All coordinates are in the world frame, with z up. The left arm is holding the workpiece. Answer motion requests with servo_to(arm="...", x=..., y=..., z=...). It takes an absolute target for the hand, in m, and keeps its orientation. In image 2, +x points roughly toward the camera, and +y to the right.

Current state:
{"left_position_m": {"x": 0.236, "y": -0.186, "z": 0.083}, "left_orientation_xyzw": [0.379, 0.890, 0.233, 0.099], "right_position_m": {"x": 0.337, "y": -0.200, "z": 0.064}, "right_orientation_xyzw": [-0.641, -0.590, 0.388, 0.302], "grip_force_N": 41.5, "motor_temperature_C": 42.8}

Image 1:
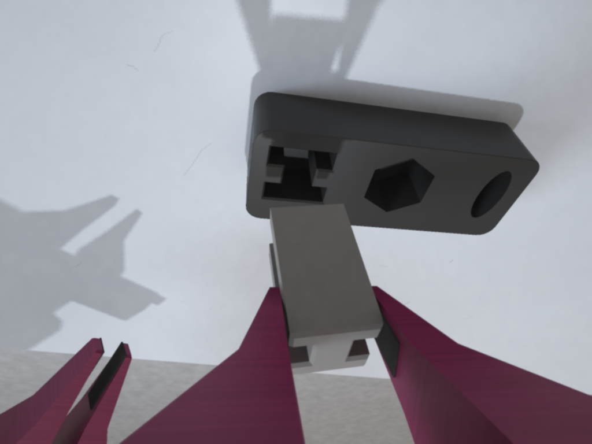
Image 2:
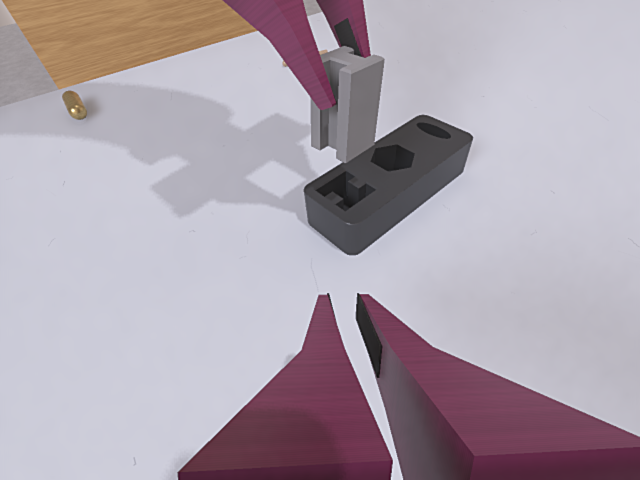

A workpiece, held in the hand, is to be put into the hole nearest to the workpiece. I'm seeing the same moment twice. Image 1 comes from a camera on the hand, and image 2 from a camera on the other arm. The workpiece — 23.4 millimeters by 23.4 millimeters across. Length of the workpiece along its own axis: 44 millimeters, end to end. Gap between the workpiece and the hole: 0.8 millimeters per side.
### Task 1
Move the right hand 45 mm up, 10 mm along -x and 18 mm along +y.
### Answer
servo_to(arm="right", x=0.327, y=-0.182, z=0.109)

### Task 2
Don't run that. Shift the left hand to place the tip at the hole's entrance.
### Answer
servo_to(arm="left", x=0.237, y=-0.185, z=0.054)

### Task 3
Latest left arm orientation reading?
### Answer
[0.379, 0.890, 0.233, 0.099]
